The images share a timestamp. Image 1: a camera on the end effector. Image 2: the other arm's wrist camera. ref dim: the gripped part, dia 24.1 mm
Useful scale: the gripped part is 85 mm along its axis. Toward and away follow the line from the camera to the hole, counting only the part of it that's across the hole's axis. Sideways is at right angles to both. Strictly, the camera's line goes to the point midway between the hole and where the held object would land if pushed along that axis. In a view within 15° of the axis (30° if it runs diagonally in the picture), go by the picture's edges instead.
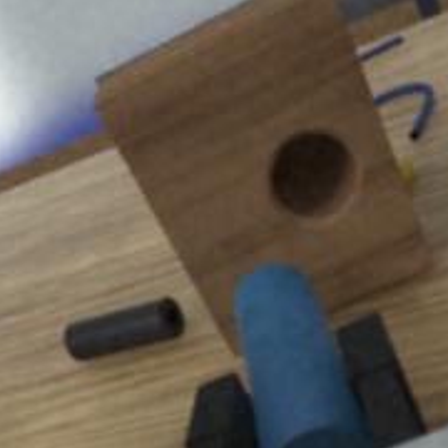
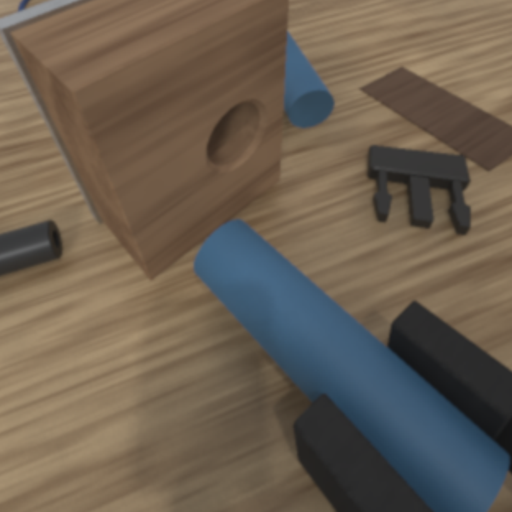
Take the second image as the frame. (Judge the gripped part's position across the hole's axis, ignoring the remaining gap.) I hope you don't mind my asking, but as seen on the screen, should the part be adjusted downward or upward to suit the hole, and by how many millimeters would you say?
Upward, 33.3 mm
